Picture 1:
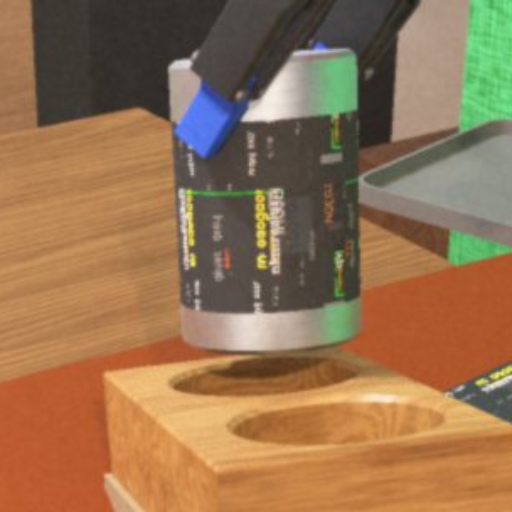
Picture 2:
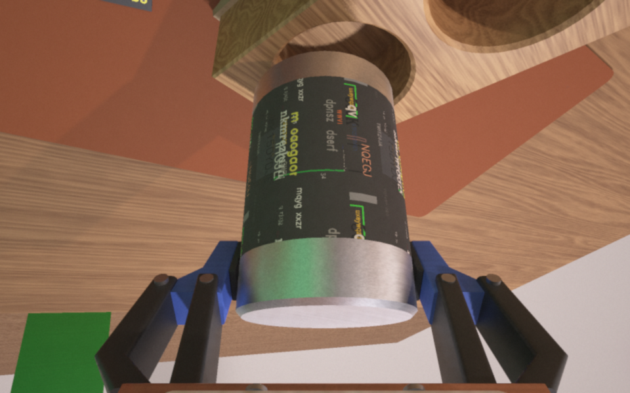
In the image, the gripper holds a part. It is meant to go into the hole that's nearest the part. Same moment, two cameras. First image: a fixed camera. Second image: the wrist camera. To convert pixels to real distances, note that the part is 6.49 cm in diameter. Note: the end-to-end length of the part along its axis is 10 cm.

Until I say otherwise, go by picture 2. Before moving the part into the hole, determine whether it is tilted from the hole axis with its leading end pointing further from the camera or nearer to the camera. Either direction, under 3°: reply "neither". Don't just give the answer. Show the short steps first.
Leading end at [322, 101]
50 mm back along its center line: [324, 195]
If it were straight, that would be at [322, 197]
The difference has a component of 1.6 px nearer to the camera
At about 0.95 px/mm, that's 1.6 / 0.95 = 1.7 mm
Its rear end leans asin(1.7 / 50) = 2° that way, so its leading end points further from the camera
Answer: neither
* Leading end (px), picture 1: [271, 337]
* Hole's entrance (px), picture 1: [263, 375]
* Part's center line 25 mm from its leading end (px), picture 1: [269, 269]
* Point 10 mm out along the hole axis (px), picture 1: [262, 348]
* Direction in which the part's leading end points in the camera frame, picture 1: [0.07, 0.96, 0.29]
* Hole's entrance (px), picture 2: [341, 80]
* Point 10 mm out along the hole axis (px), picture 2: [342, 97]
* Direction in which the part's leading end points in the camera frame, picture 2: [0.00, -0.91, 0.42]
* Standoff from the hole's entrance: 12.2 mm
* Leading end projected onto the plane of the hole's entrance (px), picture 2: [322, 81]
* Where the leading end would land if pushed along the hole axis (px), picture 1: [273, 370]
